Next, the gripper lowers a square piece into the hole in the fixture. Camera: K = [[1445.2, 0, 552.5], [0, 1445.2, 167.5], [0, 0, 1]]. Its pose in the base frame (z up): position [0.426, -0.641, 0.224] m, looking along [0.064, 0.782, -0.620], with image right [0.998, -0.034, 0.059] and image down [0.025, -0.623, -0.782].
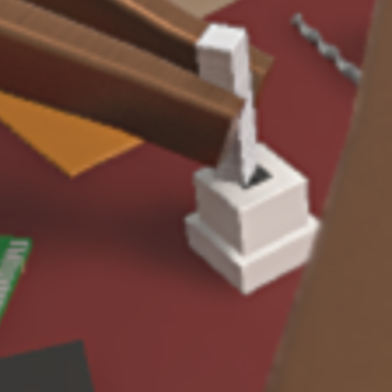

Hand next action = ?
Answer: Tilt the square piece's rear end 2 deg farther from the camera, pivoting on its tip. Turn it 33 deg clockwise, as seen from its rear end. Shift the square piece 2.8 mm right and 0.8 mm closer to the camera. Then guide it straight in.
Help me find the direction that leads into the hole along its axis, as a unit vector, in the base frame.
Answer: [0.00, 0.00, -1.00]
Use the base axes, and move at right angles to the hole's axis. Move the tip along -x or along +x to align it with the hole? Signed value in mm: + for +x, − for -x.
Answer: 2.9
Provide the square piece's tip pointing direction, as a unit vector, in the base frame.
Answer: [0.00, 0.04, -1.00]
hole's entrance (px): [249, 175]
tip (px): [235, 172]
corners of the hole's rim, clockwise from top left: [224, 173], [254, 159], [274, 176], [245, 190]
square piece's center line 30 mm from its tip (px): [223, 55]
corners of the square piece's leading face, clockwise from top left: [226, 159], [258, 165], [245, 187], [213, 180]
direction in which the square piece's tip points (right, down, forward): [-0.06, 0.76, 0.65]
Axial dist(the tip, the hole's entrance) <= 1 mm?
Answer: yes
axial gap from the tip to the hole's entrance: 0.3 mm
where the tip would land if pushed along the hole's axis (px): [235, 174]
